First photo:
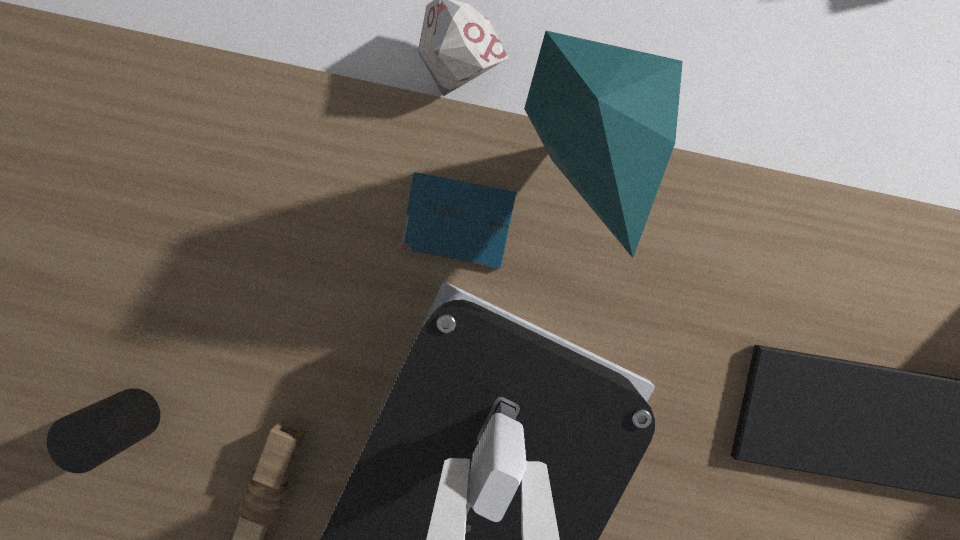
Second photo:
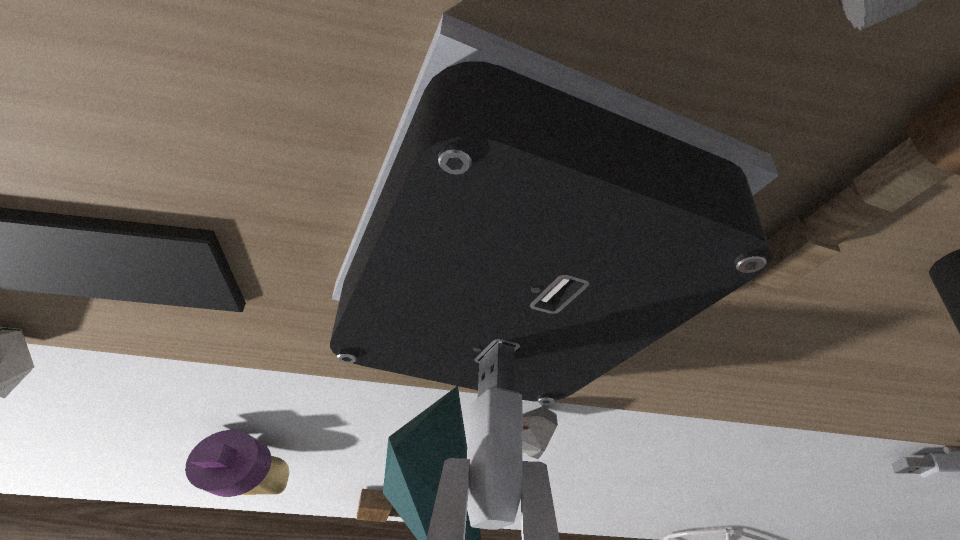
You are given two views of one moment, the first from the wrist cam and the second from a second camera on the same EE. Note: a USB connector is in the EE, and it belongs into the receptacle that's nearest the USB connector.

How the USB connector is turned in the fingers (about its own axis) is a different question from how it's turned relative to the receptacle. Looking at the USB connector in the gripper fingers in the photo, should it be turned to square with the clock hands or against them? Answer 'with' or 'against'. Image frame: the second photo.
against
